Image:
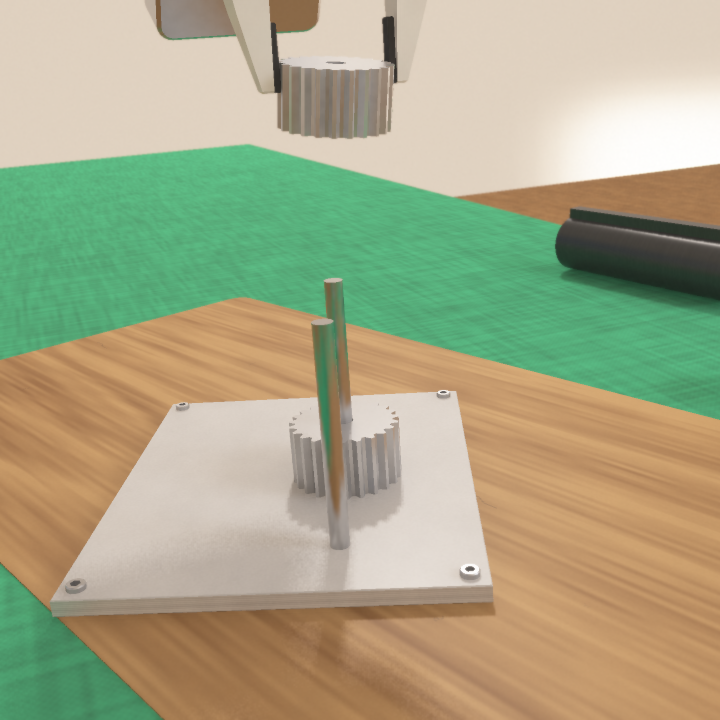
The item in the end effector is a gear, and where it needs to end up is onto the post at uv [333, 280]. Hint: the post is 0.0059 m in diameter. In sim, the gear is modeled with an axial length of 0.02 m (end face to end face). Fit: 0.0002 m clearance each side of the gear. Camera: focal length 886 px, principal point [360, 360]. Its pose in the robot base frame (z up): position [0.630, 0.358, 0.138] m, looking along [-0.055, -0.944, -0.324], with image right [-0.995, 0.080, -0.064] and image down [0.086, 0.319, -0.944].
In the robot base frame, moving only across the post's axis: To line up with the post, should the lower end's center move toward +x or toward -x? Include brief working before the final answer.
Move to the right ≈ -3.9 mm, along [-1.00, 0.04, 0.00]
Move away from the viewer ≈ -20.1 mm, along [-0.04, -1.00, 0.00]
x: -3.9 × -1.0 + -20.1 × -0.04 = 4.7 mm
Answer: +x

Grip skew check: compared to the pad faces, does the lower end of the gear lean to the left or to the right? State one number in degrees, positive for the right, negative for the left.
-3

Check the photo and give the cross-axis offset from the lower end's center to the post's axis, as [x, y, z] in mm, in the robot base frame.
[4.7, 19.9, 0.0]

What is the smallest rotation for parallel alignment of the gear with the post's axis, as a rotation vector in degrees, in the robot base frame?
[6, 5, 0]

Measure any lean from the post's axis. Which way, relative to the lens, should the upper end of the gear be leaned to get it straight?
Away from the lens

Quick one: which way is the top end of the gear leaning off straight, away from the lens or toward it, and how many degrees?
Toward the lens, 6°

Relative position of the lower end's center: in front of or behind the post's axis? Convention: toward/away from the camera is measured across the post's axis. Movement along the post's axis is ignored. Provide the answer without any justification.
Behind

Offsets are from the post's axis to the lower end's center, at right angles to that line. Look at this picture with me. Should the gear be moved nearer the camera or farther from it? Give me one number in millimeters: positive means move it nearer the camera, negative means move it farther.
+20.1 mm

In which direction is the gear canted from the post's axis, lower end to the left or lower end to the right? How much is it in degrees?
5° left

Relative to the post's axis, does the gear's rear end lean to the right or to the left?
Right

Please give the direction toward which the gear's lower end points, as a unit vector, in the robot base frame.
[0.09, -0.11, -0.99]

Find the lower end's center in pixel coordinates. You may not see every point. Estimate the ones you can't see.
[334, 127]

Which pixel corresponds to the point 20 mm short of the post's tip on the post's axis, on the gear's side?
[328, 216]

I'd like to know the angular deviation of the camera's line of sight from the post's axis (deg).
76

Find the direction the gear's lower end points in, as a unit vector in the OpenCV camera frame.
[-0.03, 0.91, 0.42]

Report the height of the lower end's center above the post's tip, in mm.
44.5

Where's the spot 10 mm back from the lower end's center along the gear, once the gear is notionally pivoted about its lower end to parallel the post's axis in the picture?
[332, 94]

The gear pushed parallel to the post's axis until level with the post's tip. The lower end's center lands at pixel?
[344, 265]

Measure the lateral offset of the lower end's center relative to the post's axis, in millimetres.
20.5
